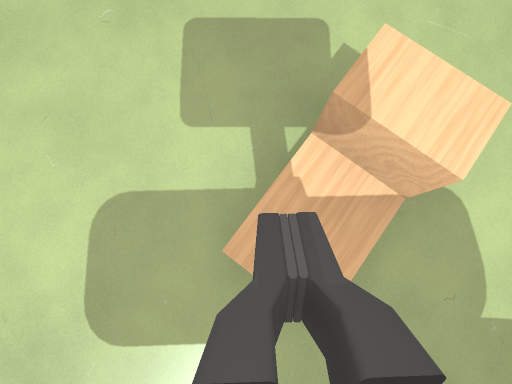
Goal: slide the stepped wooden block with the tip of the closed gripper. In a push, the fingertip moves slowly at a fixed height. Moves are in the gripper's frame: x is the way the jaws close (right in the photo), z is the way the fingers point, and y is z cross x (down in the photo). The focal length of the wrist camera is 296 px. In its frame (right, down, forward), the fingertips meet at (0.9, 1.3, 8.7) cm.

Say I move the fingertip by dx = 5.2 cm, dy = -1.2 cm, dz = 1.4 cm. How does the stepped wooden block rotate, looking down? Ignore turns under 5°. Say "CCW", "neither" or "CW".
CCW

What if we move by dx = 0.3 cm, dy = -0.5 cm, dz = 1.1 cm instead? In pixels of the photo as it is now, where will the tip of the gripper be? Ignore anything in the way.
(291, 200)

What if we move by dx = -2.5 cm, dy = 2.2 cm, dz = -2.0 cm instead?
(202, 345)

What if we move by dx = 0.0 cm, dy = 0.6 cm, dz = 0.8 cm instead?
(282, 233)

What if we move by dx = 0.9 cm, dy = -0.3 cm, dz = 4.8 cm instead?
(294, 147)
